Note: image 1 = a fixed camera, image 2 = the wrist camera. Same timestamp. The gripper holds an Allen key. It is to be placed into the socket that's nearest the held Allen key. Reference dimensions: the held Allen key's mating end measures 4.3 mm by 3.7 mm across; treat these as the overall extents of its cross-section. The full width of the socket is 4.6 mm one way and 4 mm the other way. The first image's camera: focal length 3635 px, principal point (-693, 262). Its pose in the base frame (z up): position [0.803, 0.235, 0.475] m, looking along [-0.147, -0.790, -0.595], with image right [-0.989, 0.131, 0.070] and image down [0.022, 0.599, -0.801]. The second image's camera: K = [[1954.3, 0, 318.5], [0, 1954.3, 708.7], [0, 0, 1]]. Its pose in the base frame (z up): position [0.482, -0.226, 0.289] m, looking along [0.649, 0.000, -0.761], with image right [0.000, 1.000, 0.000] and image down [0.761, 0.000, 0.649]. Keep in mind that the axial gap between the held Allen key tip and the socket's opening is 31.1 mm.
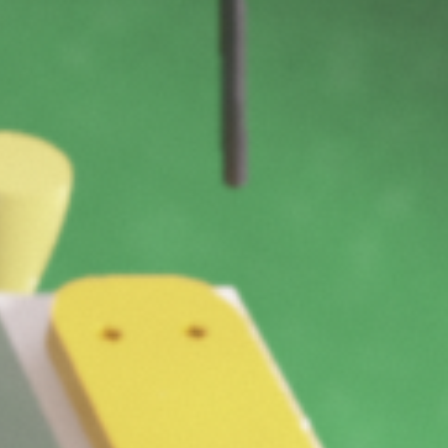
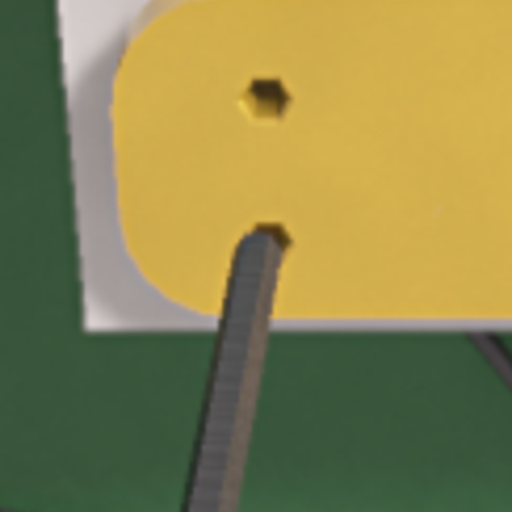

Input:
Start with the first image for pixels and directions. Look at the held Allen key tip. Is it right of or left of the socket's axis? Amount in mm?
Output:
0 mm
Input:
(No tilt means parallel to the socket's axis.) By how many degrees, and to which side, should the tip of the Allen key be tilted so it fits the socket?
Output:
13° to the left
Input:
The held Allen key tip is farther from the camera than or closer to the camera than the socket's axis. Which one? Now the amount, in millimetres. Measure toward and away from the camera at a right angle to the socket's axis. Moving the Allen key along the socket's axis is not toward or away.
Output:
0 mm
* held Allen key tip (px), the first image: (234, 183)
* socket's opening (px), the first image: (194, 330)
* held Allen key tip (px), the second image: (258, 249)
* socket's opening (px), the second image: (265, 101)
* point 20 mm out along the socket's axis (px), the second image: (260, 192)
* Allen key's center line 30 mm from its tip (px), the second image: (209, 501)
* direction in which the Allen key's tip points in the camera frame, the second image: [0.11, -0.79, 0.61]
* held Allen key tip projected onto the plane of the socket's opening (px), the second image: (266, 100)
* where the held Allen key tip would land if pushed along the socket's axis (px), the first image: (194, 330)
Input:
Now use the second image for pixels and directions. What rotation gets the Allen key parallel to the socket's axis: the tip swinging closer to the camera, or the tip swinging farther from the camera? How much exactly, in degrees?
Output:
farther, 12°
